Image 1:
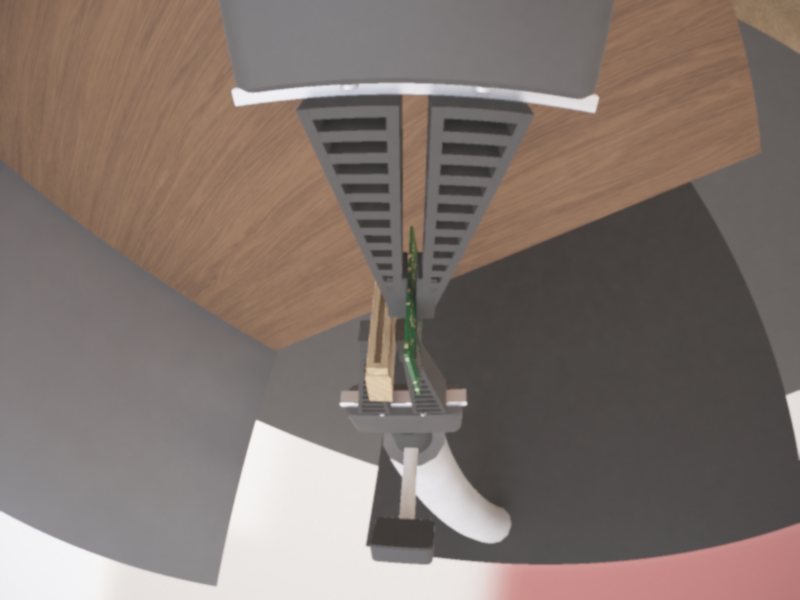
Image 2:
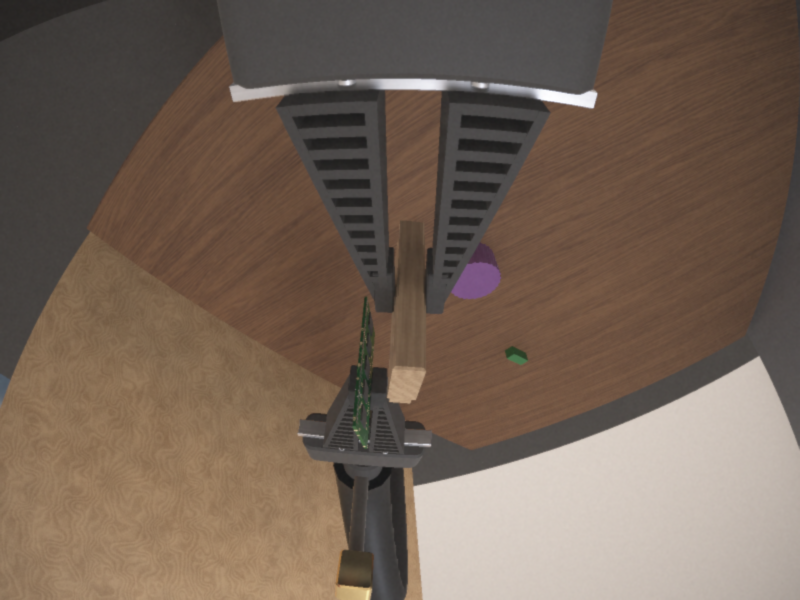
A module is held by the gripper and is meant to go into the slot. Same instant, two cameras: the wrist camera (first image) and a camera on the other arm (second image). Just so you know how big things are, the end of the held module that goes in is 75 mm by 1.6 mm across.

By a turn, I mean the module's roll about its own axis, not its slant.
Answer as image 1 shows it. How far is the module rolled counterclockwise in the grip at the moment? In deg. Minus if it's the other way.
-1
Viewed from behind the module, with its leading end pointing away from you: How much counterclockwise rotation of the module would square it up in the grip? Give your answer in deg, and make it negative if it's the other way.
1
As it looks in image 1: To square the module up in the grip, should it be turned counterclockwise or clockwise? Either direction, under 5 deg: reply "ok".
ok
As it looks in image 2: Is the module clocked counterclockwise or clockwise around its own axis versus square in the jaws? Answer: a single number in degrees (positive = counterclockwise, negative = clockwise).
1
